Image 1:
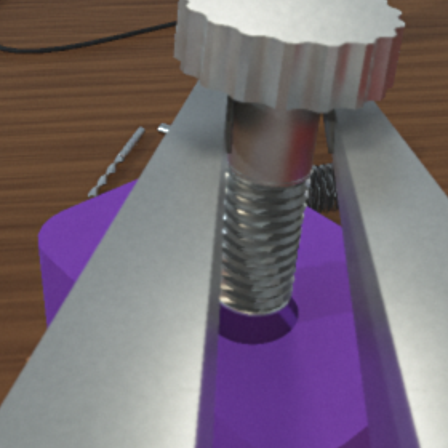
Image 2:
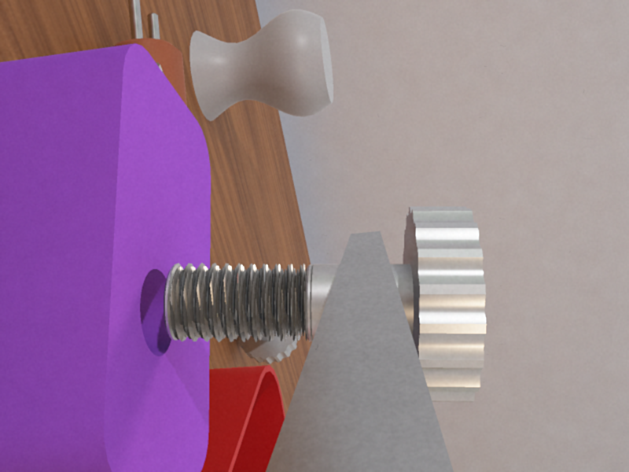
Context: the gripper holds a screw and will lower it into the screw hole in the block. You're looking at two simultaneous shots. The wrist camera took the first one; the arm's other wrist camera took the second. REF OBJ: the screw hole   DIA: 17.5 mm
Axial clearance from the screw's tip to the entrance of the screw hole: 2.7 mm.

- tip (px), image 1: (250, 291)
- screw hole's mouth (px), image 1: (252, 311)
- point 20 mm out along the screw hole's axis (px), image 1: (252, 222)
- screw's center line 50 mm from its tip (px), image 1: (285, 51)
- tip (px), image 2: (173, 302)
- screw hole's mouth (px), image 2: (158, 312)
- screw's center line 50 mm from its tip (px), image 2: (421, 303)
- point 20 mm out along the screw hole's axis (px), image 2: (255, 304)
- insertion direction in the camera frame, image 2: [-0.99, 0.09, 0.14]
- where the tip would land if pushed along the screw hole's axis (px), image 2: (160, 303)
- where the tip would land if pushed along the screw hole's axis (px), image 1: (250, 303)
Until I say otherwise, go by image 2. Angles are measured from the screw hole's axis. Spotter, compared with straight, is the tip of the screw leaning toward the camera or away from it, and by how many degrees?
Toward the camera, 6°
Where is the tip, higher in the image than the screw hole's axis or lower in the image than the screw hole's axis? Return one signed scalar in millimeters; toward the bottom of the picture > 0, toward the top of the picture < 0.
-2
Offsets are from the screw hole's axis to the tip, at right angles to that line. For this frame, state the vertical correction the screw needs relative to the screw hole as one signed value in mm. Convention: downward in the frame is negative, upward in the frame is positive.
-2 mm
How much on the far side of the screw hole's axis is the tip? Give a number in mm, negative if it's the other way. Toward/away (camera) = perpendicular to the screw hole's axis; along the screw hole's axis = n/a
2
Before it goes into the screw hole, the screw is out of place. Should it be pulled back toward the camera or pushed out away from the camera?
Pulled back
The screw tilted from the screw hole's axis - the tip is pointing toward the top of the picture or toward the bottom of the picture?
up
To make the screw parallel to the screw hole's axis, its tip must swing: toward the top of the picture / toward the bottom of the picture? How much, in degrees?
down, 5°
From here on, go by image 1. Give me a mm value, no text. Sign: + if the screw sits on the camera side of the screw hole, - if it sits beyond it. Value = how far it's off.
-3
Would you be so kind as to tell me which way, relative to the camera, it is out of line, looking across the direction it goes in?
Away from the camera
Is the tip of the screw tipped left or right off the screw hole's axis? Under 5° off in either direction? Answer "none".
left
